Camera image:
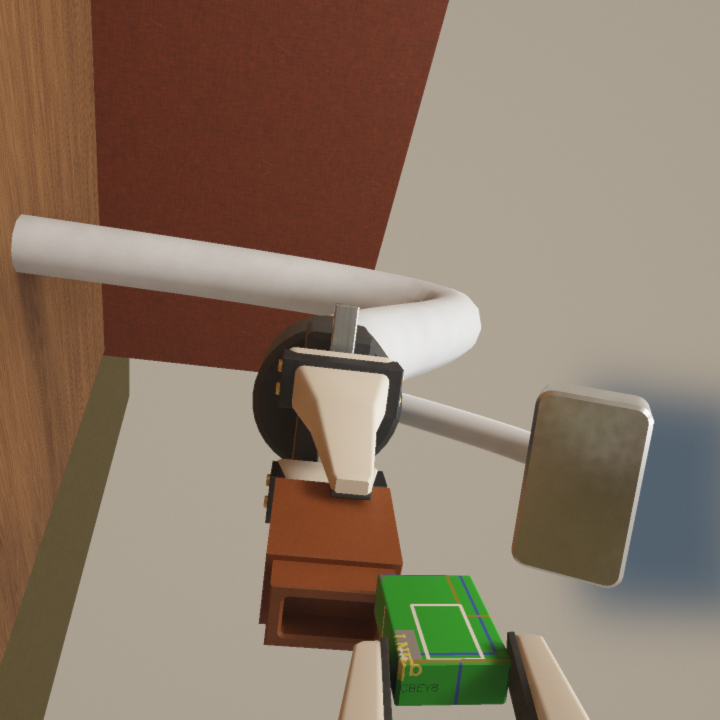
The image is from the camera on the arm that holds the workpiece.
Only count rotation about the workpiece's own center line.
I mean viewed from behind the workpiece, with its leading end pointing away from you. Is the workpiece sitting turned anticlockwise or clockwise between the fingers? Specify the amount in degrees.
8° clockwise
